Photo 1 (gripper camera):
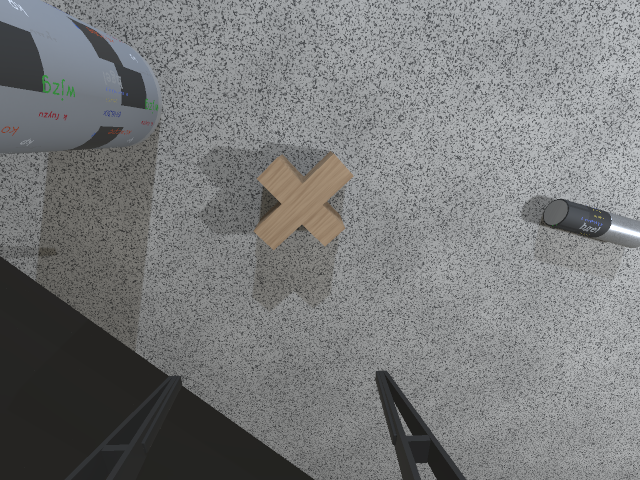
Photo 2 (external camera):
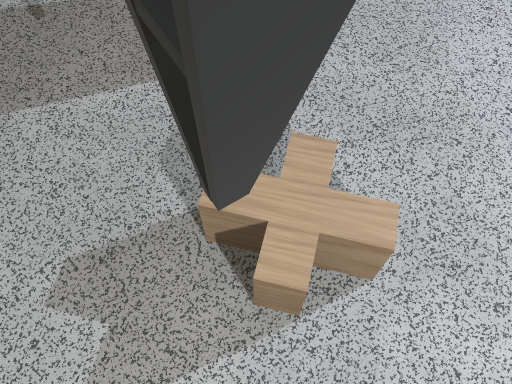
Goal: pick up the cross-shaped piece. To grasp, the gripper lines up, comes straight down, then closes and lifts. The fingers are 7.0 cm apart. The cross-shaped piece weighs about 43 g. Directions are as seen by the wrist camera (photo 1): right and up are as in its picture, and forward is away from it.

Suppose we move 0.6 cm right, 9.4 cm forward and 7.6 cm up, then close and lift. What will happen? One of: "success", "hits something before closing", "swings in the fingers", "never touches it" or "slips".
success

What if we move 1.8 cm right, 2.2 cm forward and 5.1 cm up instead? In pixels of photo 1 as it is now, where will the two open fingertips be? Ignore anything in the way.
(246, 237) and (406, 235)

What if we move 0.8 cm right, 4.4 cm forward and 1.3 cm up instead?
(238, 313) and (375, 310)

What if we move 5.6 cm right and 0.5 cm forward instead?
(335, 374) and (518, 369)

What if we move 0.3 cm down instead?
(181, 387) and (375, 382)
